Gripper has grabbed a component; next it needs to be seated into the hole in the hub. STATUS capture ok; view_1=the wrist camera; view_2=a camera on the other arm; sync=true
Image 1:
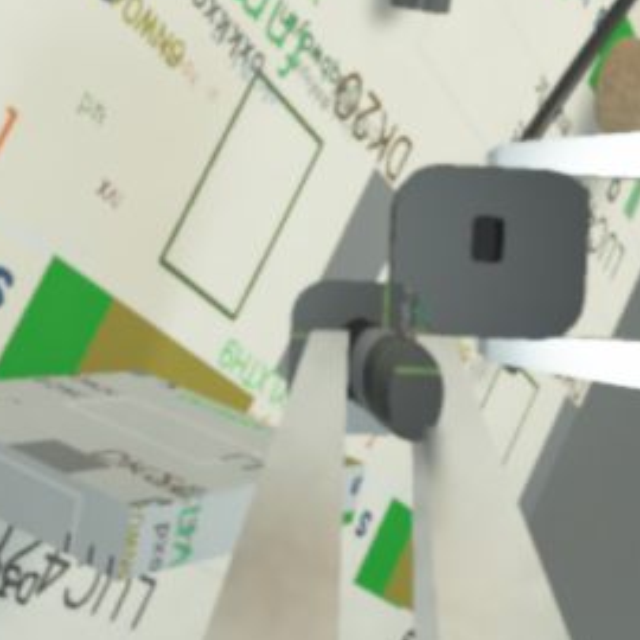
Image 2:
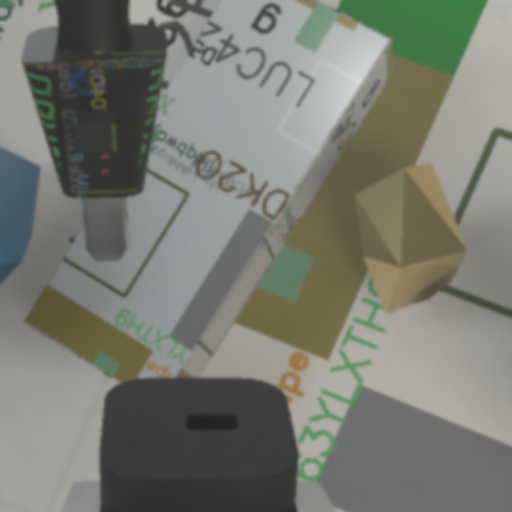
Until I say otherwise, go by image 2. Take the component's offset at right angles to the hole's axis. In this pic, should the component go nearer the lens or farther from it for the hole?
Nearer
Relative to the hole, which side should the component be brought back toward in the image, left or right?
Right
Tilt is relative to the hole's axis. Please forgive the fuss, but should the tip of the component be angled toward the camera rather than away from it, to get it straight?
Yes
